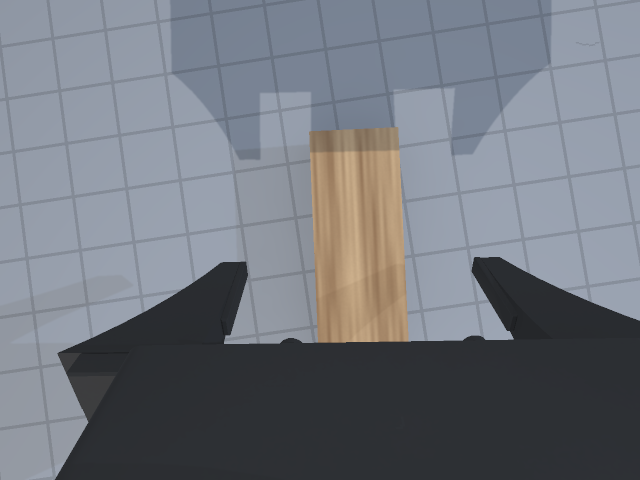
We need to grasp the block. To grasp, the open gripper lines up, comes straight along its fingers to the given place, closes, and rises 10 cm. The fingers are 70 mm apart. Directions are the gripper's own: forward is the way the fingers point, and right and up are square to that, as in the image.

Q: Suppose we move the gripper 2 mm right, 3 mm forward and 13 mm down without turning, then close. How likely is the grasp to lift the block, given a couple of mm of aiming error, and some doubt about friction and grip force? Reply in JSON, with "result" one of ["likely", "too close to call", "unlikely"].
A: {"result": "too close to call"}
